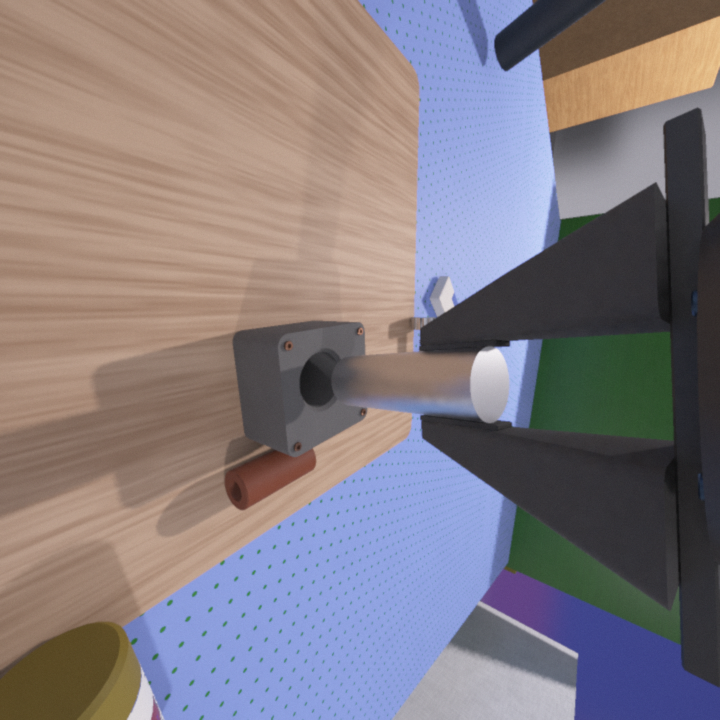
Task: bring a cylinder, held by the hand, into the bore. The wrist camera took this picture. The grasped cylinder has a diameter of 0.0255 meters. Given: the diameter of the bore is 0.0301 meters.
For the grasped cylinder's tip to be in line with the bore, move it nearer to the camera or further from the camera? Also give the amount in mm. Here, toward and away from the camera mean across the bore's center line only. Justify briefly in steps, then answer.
Leading end at (351, 380), bore at (323, 380)
Gap along the axis ≈ 15.3 mm
Pushed straight in, it lands at (330, 376)
Its miss has a component of 5.9 px further from the camera
Scale that way ≈ 1.26 px/mm
Offset = 5.9 / 1.26 = 4.7 mm
So: nearer, 4.7 mm

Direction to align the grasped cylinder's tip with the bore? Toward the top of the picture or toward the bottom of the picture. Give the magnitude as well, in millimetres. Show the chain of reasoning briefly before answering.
Leading end at (351, 380), bore at (323, 380)
Gap along the axis ≈ 15.3 mm
Pushed straight in, it lands at (330, 376)
Its miss has a component of 4.3 px toward the top of the picture
Scale that way ≈ 1.86 px/mm
Offset = 4.3 / 1.86 = 2.3 mm
So: down, 2.3 mm

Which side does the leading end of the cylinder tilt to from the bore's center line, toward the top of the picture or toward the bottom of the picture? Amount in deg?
down, 5 deg

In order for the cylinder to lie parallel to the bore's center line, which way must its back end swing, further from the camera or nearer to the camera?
further

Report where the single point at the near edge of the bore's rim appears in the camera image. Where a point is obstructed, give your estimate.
(302, 376)

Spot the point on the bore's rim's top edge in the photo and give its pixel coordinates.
(328, 352)

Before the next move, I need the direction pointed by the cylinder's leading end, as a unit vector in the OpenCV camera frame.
[-0.64, 0.03, 0.76]
